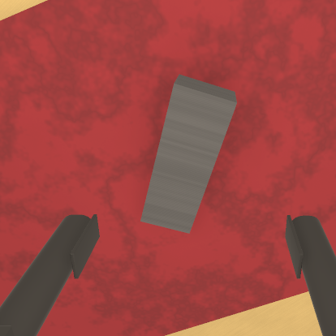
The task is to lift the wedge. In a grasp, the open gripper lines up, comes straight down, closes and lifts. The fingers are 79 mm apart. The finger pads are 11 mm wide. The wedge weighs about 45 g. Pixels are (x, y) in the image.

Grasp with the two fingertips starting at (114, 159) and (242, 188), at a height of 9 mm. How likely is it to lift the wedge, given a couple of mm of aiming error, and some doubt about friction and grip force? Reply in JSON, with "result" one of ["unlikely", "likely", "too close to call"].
{"result": "likely"}
